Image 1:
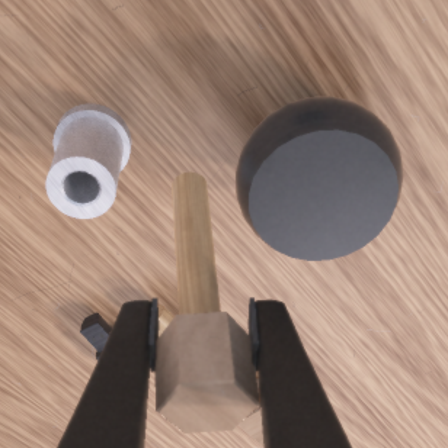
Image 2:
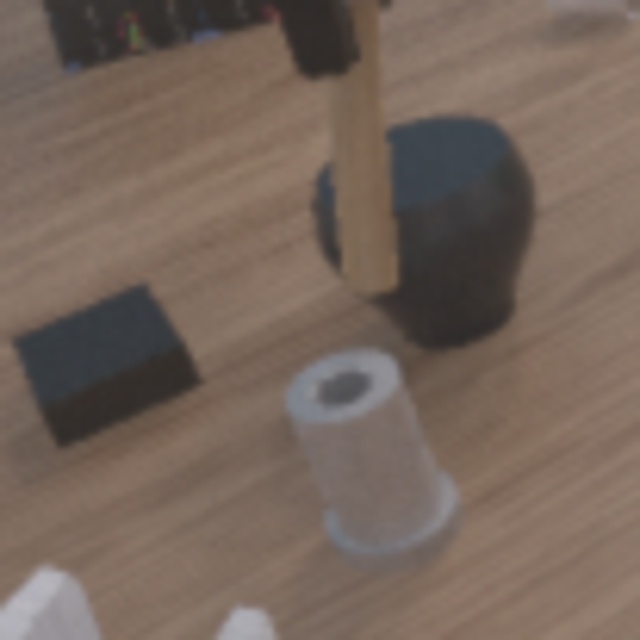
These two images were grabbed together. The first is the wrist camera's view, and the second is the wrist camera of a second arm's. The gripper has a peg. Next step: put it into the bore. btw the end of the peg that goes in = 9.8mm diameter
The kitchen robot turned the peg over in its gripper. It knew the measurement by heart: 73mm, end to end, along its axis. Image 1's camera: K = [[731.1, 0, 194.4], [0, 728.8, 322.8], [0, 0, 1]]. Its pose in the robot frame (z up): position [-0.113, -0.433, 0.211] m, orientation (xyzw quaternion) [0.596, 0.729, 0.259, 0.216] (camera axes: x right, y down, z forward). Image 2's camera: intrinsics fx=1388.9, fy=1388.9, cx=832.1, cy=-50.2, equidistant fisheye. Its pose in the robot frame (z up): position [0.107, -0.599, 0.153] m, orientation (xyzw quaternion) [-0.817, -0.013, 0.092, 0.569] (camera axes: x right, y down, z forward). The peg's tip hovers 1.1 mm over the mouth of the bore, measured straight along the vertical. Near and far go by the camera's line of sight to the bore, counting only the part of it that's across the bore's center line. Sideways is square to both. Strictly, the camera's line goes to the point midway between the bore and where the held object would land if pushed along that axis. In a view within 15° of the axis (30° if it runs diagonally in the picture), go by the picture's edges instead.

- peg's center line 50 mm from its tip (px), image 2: (349, 11)
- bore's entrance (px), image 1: (81, 188)

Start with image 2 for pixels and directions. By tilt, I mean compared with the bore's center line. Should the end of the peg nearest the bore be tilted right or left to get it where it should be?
right

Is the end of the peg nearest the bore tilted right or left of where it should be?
left
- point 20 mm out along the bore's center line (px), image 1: (71, 227)
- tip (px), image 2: (371, 280)
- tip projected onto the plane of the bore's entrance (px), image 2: (373, 285)
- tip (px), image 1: (189, 186)

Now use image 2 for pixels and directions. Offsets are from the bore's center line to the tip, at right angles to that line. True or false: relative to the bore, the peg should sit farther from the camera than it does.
False

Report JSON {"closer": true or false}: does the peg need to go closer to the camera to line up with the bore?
{"closer": true}
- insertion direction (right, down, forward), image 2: [0.14, 0.93, 0.34]
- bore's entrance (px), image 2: (341, 385)
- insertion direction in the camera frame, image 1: [0.01, -0.63, 0.77]
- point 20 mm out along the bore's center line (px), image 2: (303, 281)
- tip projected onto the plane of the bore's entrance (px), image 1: (189, 184)
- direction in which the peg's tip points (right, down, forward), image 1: [-0.06, -0.77, 0.64]
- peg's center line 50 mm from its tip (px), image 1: (201, 325)
